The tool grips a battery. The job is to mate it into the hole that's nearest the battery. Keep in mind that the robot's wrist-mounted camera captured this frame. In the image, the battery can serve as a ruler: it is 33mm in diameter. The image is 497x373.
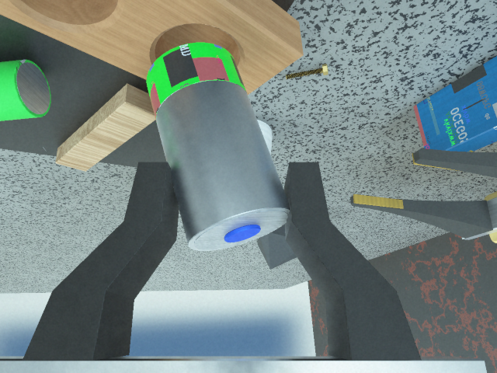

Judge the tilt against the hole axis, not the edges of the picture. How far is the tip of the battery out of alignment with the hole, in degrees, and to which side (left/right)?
15 degrees, left
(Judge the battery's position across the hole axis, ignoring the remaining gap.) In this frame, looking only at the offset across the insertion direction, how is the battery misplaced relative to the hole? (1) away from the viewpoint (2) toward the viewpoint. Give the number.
2
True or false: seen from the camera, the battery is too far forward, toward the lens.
True
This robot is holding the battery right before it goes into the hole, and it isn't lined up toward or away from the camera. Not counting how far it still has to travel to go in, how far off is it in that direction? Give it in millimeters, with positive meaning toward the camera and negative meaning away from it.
+10.2 mm
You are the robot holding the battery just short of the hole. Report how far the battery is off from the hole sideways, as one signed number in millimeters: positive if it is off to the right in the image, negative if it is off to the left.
-2.2 mm
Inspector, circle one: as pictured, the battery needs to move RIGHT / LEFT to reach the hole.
Right
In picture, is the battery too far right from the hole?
No
